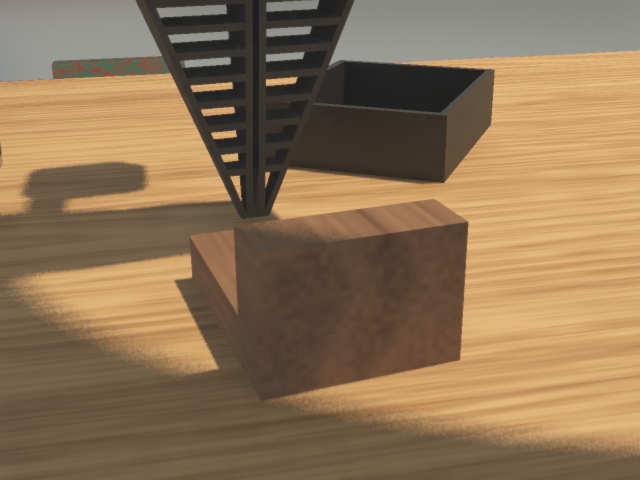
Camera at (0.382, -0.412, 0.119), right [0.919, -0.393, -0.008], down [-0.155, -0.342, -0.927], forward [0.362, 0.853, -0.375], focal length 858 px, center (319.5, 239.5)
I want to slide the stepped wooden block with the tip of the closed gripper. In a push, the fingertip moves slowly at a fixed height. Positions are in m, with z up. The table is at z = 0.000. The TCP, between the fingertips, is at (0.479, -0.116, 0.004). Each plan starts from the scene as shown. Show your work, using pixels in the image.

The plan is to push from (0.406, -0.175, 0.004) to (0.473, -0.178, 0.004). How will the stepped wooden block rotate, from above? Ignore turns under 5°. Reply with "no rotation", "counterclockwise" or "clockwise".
Center of mass: (322, 286)
Path: (84, 314) to (298, 279)
Looking along the push, its line passes 0.026 m left of the center of mass.
Pushing on the left turns it clockwise.
Answer: clockwise

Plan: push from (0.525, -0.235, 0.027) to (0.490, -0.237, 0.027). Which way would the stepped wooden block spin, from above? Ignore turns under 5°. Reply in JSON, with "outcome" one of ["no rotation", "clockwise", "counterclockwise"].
Center of mass: (322, 286)
Path: (546, 250) to (443, 274)
Looking along the push, its line passes 0.034 m left of the center of mass.
Pushing on the left turns it clockwise.
Answer: {"outcome": "clockwise"}
